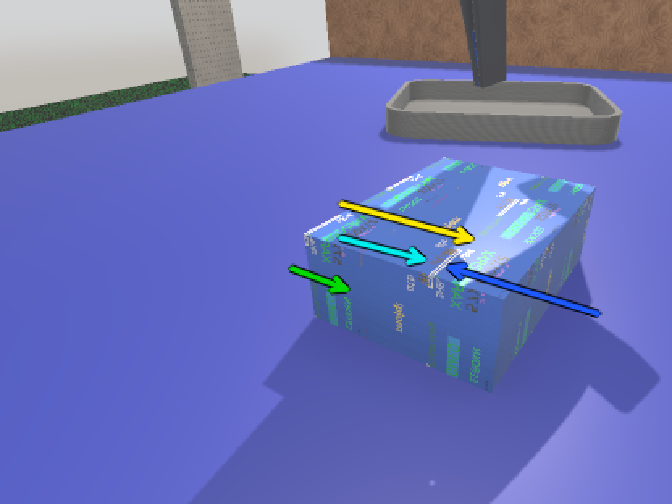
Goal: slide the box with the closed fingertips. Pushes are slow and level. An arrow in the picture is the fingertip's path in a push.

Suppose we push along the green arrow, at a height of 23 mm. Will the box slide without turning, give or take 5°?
No

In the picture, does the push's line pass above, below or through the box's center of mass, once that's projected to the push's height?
Below it

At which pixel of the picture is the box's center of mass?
(462, 248)

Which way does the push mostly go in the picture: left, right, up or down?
right

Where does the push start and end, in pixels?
From (291, 268) to (345, 288)
